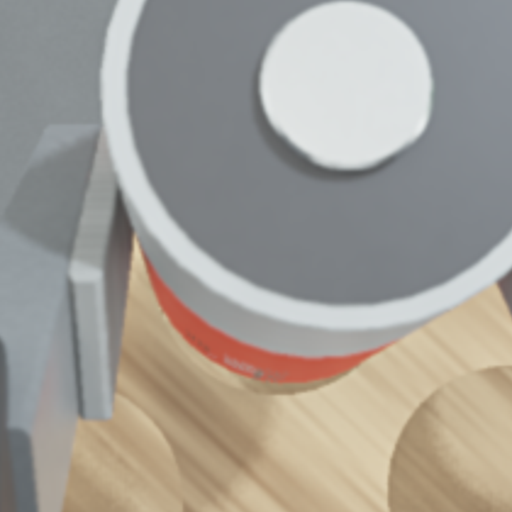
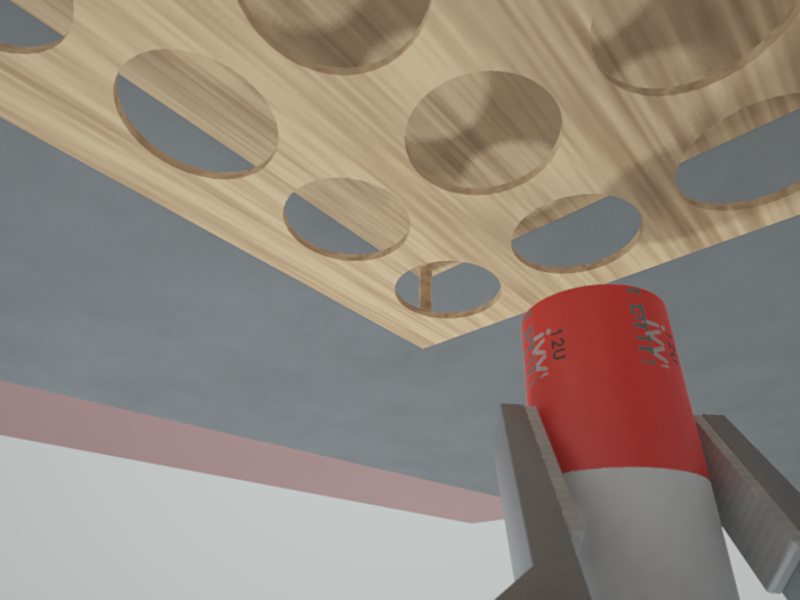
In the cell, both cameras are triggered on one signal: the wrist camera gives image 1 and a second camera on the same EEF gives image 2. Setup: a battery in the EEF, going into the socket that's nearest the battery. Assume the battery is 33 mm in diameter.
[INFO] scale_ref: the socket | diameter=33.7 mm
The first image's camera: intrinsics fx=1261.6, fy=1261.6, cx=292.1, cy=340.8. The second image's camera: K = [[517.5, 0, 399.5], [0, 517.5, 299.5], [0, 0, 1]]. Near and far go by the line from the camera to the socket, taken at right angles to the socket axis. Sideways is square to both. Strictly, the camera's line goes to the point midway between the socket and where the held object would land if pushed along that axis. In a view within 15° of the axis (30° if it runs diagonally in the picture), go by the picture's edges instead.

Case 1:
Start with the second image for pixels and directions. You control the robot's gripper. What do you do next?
It's lined up and straight, so guide it straight in.

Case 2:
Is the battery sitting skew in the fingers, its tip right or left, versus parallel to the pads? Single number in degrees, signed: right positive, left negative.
0.9
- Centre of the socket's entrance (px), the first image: (278, 271)
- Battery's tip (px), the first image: (287, 241)
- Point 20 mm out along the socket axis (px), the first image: (286, 247)
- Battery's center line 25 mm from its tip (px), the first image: (304, 197)
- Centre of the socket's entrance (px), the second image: (575, 237)
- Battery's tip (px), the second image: (590, 320)
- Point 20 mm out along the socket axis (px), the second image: (586, 301)
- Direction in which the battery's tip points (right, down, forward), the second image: [0.05, -0.85, 0.52]
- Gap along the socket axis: 25.4 mm
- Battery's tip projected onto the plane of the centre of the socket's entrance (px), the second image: (576, 237)
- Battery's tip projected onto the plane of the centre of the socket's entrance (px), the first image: (276, 272)

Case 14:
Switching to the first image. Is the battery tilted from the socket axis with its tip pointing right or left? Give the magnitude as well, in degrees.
Left, 0.5°

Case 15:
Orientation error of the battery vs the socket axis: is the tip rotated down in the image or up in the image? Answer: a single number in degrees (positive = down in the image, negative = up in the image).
0.1

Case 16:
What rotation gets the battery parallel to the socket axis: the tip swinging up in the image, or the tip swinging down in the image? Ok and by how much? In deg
Up, 0.1°

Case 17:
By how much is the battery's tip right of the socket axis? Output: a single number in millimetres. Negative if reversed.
-0.3
